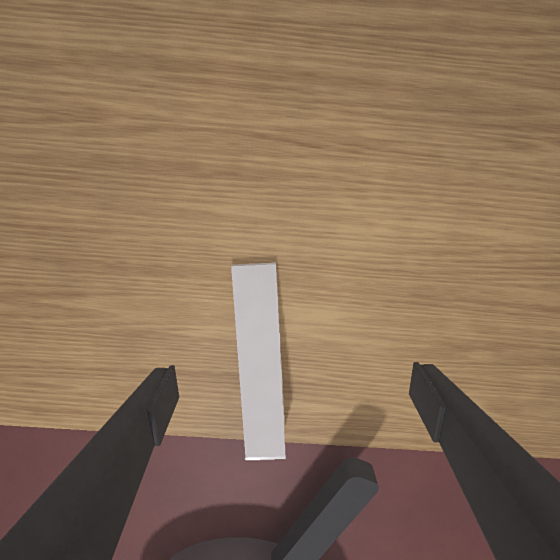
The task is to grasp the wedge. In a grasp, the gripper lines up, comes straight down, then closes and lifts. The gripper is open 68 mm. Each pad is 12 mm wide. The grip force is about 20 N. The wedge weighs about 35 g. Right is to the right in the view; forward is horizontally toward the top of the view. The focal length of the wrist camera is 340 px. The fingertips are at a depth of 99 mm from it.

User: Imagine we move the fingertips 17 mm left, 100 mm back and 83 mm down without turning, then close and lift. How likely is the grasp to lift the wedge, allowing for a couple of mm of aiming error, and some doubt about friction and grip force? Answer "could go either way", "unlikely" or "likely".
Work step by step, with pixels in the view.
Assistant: Open fingertips: (205, 427) and (314, 425)
Their height above the table: 11 mm
Way in: clear.
The fingers overlap it by 13 mm from their tips.
Width at the pads: 23 mm
Once gripped, the pads press on it head-on.
Weight: about 35 g
Center of mass: (262, 383), 31 mm horizontally from the middle of where it's gripped
The pads can hold that.
Answer: likely

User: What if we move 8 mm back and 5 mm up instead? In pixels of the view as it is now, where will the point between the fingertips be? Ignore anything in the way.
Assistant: (293, 414)

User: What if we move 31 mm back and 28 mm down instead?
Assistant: (289, 399)
